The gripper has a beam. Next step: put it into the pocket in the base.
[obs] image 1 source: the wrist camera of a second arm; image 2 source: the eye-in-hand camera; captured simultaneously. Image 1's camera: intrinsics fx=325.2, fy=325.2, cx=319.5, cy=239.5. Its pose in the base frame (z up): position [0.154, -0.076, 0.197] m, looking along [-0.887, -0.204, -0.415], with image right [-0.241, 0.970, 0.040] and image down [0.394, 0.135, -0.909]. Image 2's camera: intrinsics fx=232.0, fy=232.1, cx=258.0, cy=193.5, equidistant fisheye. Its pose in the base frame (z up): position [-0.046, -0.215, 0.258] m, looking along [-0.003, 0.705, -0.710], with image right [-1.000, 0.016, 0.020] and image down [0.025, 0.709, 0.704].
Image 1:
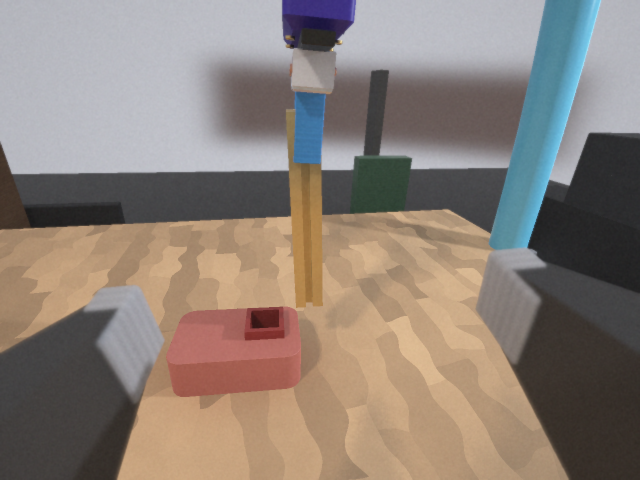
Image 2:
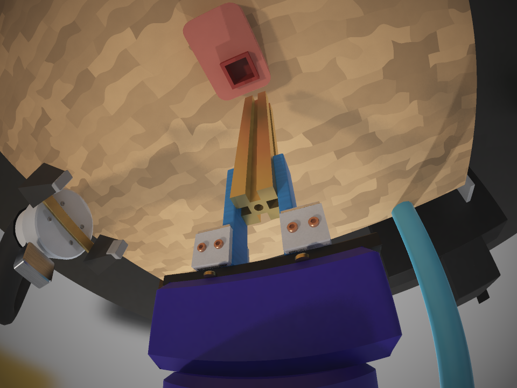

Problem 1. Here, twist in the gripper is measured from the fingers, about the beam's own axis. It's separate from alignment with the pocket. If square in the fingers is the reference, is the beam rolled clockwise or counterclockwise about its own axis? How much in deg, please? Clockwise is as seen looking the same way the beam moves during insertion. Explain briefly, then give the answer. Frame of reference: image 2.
Across its leading end, its midline runs from (249, 107) to (268, 100)
Square in the fingers, that would run from (249, 107) to (268, 100)
So it's rolled about 0°
Answer: 0°
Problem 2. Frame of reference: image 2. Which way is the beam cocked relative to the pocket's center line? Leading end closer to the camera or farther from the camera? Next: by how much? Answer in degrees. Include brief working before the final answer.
Leading end at (258, 103)
50 mm back along its center line: (258, 125)
If it were straight, that would be at (260, 128)
The difference has a component of 2.6 px closer to the camera
At about 1.15 px/mm, that's 2.6 / 1.15 = 2.3 mm
Its back end leans asin(2.3 / 50) = 3° that way, so its leading end points farther from the camera
Answer: farther, 3°
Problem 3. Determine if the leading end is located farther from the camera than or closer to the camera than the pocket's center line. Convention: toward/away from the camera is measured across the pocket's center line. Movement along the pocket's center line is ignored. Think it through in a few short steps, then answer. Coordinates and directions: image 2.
Image 2: leading end at (258, 103), pocket at (239, 71)
Image 1: leading end at (308, 299), pocket at (264, 318)
Let g be the gap along the axis, d the offset away from image 2's camera, and s the offset to the right in image 2
s ≈ 19.3 mm
In image 2 it looks 26.8 mm out along the axis: 0.26 g + 0.95 d - 0.16 s = 26.8
In image 1 it looks 12.1 mm out along the axis: 0.79 g - 0.29 d + 0.54 s = 12.1
Solving: g = 12.4 mm, d = 28.1 mm
Answer: farther
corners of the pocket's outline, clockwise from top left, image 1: (251, 310), (278, 309), (279, 327), (249, 328)
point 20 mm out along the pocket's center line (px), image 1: (264, 296)
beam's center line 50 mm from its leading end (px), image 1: (306, 240)
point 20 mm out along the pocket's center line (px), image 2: (238, 76)
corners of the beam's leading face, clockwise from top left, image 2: (245, 97), (265, 90), (272, 109), (252, 115)
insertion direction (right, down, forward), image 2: [-0.02, -0.70, 0.71]
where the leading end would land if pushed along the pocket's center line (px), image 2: (258, 98)
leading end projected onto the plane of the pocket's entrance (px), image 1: (308, 312)
